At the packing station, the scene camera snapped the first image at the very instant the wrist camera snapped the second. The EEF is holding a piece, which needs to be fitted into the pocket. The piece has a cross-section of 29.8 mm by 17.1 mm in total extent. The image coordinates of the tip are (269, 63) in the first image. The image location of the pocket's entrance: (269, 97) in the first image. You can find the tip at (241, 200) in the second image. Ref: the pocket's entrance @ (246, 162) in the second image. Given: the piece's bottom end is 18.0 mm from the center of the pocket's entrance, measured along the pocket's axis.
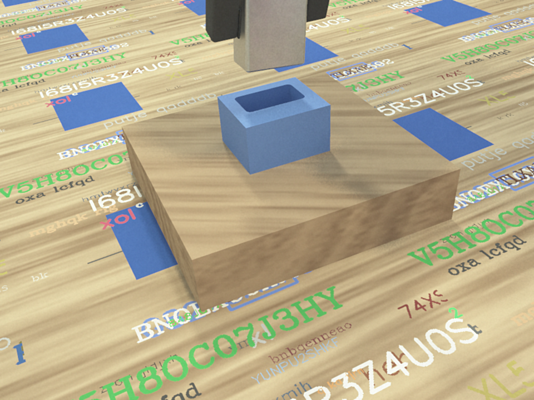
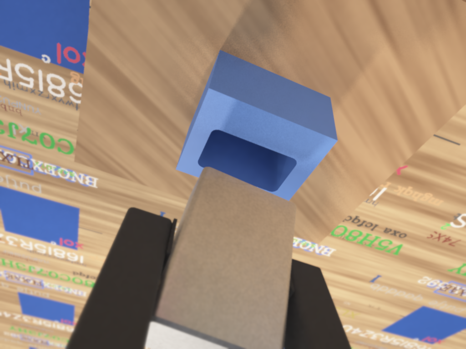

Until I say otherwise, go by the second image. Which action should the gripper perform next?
Tilt the piece's rear end 5° right, pivoting on its tip. Shift the piece 1.0 mm farther from the camera. Then push it straight in.
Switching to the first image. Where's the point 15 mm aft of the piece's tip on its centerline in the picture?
(269, 31)
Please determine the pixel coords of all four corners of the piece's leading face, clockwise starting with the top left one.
(235, 62), (288, 54), (303, 64), (247, 72)
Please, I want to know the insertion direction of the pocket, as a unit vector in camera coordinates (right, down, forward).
[0.06, 0.81, 0.59]
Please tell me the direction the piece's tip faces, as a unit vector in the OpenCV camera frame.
[0.00, 0.84, 0.54]
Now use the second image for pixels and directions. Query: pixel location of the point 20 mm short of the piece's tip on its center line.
(228, 255)
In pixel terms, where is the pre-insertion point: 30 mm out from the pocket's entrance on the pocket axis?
(238, 233)
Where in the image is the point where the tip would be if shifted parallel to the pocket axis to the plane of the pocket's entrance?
(246, 160)
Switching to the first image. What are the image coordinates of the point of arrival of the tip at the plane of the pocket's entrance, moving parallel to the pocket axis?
(271, 98)
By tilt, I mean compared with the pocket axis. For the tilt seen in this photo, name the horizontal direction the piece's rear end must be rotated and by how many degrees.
Left, 4°
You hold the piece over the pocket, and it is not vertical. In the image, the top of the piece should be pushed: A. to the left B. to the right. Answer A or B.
A
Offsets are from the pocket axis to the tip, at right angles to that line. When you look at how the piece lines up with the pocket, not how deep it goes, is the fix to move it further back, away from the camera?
Yes
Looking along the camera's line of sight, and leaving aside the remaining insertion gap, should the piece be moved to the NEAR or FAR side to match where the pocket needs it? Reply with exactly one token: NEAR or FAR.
FAR
